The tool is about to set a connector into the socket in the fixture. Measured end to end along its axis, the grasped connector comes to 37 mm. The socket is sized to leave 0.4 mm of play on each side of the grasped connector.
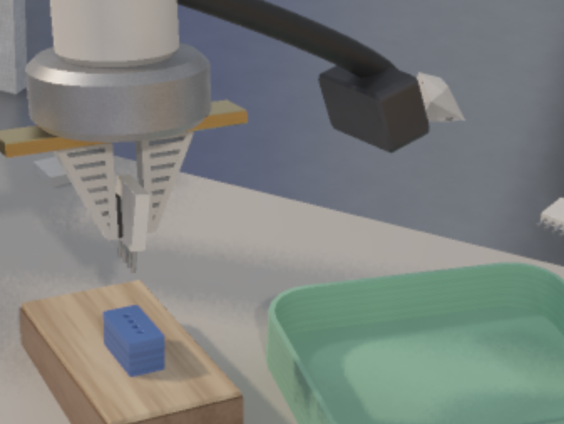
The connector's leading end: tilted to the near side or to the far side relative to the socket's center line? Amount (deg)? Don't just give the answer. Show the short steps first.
If it were straight, the connector would be seen about 63° from end-on
It's seen about 64° from end-on
Its tail end leans 64 - 63 = 1° to the far side, so its leading end points to the near side
Answer: Near side, 1 degree
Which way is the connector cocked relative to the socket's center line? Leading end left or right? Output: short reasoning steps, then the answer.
Leading end at [126, 264]
30 mm back along its center line: [132, 199]
If it were straight, that would be at [124, 199]
The difference has a component of 7.1 px right
At about 2.47 px/mm, that's 7.1 / 2.47 = 2.9 mm
Its tail end leans asin(2.9 / 30) = 6° that way, so its leading end points left
Answer: Left
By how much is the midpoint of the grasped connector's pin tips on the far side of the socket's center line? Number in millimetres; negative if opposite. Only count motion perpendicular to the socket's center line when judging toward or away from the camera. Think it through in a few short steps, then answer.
Leading end at [126, 264], socket at [133, 323]
Gap along the axis ≈ 25.5 mm
Pushed straight in, it lands at [127, 317]
Its miss has a component of 6.6 px to the far side
Scale that way ≈ 1.13 px/mm
Offset = 6.6 / 1.13 = 5.8 mm
Answer: +5.8
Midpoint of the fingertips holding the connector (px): [130, 234]
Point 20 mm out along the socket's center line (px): [132, 282]
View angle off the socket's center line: 61 degrees
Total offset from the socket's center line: 6.3 mm
